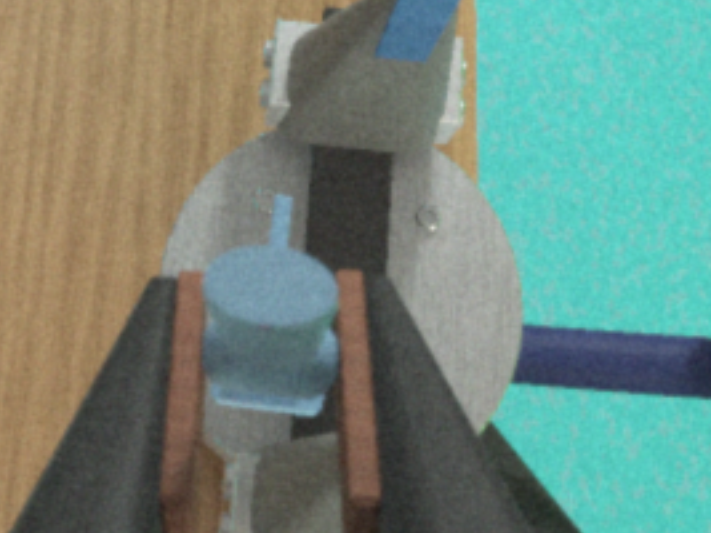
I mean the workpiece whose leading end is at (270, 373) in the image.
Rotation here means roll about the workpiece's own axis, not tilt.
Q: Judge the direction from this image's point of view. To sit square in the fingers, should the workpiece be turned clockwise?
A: no
